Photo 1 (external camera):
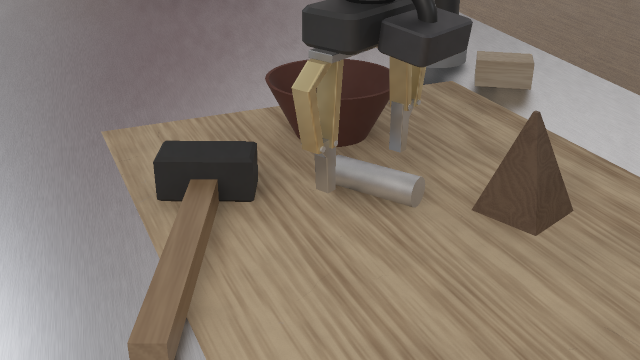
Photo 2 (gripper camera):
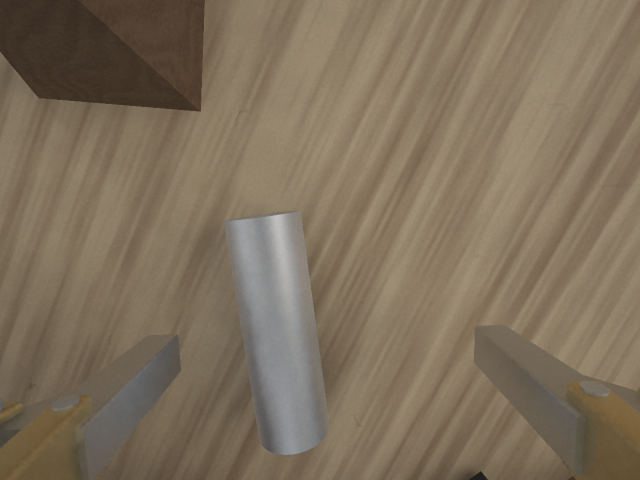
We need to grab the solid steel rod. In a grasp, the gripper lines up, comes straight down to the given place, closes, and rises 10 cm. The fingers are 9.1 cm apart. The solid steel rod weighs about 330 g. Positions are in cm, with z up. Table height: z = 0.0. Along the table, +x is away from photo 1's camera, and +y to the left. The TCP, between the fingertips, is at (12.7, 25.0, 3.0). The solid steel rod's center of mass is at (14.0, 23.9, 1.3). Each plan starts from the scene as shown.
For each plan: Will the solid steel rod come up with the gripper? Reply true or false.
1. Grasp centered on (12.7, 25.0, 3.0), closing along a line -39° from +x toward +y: false
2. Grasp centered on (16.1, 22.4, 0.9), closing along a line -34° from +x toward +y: true
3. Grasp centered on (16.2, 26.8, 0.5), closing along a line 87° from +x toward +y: false
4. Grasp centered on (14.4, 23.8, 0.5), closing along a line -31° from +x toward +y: true
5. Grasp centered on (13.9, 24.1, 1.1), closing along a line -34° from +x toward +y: true
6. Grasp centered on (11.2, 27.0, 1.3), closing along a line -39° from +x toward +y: false
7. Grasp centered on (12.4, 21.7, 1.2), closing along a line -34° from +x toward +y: true
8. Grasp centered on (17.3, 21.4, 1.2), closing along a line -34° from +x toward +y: false
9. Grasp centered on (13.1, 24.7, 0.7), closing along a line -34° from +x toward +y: true
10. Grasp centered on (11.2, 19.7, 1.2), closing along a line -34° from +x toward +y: false
